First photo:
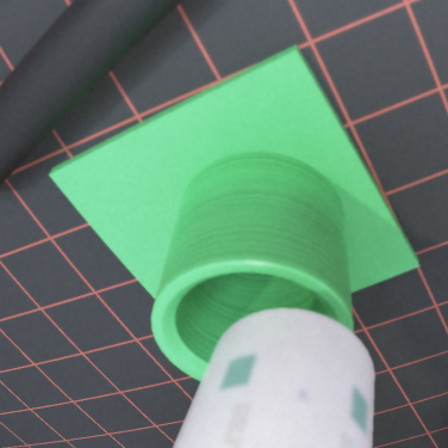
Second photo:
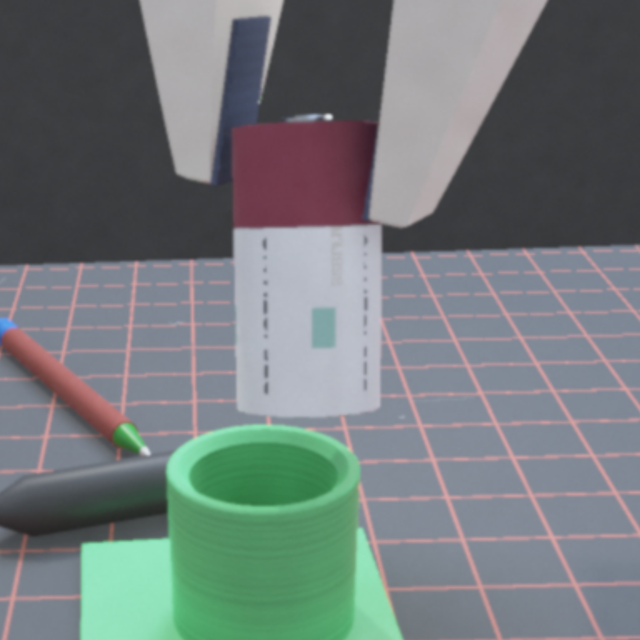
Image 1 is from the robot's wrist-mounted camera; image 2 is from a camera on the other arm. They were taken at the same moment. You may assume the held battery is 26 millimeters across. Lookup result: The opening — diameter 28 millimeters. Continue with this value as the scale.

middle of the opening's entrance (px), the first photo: (251, 336)
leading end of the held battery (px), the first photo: (292, 375)
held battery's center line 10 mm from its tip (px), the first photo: (283, 415)
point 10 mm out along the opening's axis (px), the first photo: (247, 380)
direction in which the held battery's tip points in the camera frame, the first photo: [0.12, -0.22, 0.97]
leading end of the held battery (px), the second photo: (308, 408)
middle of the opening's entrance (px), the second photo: (262, 465)
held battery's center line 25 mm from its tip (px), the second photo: (307, 269)
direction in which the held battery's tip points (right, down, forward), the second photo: [0.03, 0.98, 0.21]
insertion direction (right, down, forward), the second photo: [0.04, 0.88, 0.47]
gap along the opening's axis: 11.4 mm
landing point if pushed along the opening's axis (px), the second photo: (307, 463)
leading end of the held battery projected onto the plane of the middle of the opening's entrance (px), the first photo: (293, 323)
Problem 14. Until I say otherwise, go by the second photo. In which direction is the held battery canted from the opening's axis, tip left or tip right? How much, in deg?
1° right
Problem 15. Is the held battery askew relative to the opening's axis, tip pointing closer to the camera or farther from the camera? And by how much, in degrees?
16° closer
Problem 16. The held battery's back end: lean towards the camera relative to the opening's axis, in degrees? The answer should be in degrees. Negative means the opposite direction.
-16
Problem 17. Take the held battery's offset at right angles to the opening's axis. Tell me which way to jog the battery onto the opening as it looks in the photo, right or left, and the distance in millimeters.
Left, 8.3 millimeters
